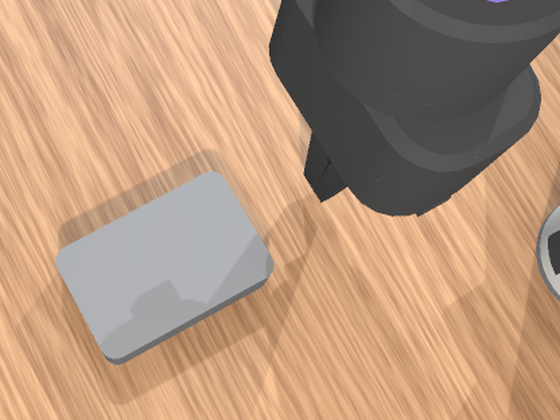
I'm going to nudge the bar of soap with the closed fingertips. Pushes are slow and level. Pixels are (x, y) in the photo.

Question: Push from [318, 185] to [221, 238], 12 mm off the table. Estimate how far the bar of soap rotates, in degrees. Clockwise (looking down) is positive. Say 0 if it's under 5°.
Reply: 0
